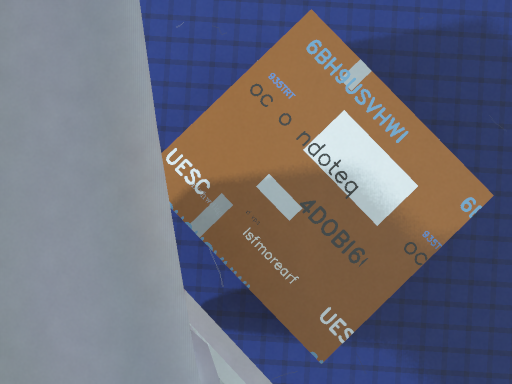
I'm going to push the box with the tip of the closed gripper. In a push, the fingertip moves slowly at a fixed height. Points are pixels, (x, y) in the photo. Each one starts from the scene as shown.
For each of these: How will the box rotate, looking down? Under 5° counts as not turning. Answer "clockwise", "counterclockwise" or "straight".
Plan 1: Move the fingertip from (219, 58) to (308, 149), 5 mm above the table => clockwise
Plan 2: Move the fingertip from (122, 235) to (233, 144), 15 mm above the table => clockwise
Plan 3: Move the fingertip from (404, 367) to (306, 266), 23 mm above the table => clockwise
